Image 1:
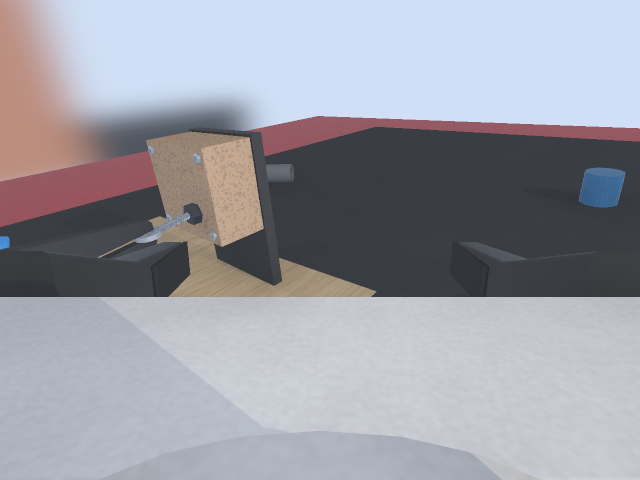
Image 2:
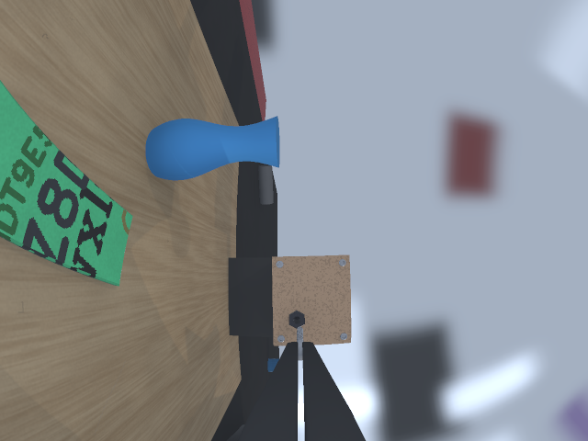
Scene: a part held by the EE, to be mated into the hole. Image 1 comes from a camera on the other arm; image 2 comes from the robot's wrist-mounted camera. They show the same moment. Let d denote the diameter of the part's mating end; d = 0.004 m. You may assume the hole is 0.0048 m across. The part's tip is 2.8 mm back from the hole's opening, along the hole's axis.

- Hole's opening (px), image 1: (188, 215)
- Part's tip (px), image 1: (187, 215)
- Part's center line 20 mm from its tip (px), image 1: (158, 230)
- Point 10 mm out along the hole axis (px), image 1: (171, 221)
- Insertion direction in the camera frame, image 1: [0.68, -0.36, 0.64]
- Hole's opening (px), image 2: (296, 320)
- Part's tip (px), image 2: (299, 329)
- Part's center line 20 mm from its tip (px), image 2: (300, 343)
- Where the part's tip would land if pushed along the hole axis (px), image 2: (299, 328)
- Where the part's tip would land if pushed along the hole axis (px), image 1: (192, 214)
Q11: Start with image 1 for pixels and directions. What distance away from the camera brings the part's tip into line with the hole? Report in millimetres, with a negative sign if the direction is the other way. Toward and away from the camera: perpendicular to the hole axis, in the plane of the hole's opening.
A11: 5.9
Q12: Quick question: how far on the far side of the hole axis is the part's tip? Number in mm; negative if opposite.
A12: -5.9
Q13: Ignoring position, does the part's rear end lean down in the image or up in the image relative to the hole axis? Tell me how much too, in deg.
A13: 5° down
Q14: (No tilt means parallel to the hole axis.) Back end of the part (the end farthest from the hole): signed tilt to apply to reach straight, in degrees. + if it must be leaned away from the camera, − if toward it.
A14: 13°
